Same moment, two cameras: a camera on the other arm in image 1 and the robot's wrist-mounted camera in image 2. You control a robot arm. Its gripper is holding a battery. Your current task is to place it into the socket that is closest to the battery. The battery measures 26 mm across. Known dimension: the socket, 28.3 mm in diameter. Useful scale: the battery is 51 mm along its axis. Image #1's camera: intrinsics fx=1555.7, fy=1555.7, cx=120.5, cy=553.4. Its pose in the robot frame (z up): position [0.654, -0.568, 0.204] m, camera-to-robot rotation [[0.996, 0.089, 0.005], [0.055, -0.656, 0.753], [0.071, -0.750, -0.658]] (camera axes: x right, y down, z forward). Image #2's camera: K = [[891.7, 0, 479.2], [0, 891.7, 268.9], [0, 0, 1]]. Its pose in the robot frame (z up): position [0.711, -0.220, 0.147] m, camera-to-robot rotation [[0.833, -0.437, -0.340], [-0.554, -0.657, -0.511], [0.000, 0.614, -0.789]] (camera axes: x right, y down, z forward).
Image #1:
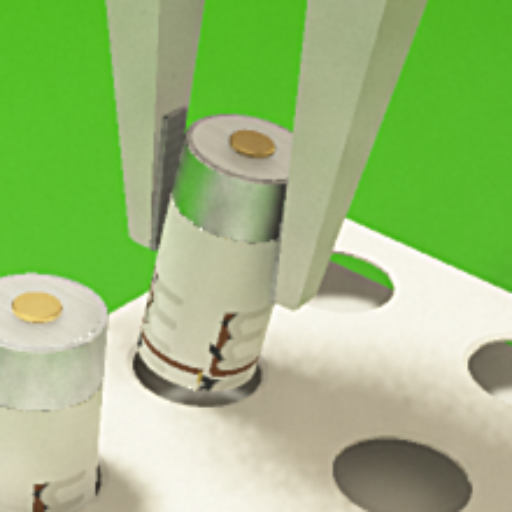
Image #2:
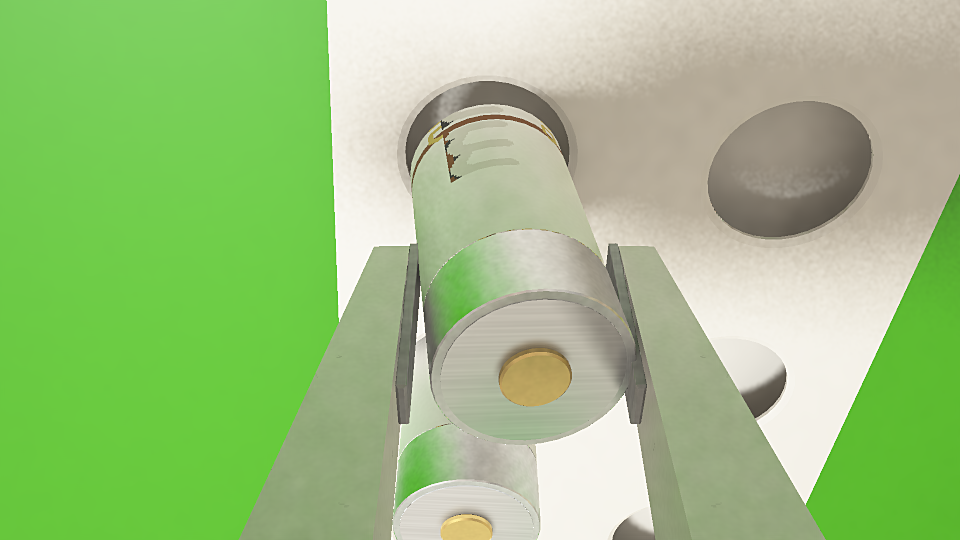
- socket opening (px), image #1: [197, 365]
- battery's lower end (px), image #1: [196, 354]
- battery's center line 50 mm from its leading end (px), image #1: [251, 147]
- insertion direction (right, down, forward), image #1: [-0.07, 0.75, 0.66]
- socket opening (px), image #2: [487, 158]
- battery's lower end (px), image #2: [487, 173]
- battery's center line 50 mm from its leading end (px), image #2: [534, 374]
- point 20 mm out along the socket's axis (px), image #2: [488, 225]
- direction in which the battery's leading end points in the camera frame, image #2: [-0.11, -0.58, 0.80]
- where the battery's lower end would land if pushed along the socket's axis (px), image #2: [486, 163]
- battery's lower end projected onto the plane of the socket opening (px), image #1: [195, 367]
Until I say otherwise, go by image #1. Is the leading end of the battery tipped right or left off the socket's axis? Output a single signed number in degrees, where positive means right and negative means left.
-6
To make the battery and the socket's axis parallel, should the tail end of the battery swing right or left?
left
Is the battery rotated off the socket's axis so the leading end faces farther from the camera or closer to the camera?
farther
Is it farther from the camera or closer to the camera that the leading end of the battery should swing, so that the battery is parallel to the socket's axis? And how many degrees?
closer, 2 degrees
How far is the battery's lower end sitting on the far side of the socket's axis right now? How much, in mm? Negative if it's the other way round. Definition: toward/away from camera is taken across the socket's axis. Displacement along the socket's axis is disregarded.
-1
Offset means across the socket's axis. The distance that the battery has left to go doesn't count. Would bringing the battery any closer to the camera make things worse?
Yes
